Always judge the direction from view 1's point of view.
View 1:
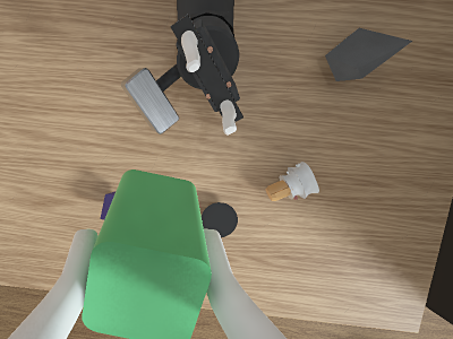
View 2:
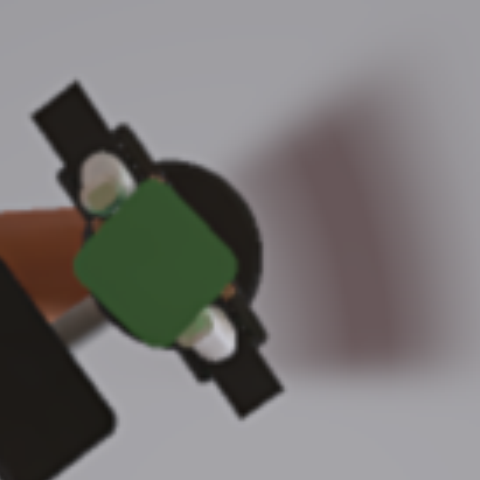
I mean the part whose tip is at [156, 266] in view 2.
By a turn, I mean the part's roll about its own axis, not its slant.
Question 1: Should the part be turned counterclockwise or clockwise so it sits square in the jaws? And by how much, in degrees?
11 deg counterclockwise
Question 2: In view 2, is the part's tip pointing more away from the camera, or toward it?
Toward
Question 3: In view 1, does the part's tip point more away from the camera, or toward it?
Away
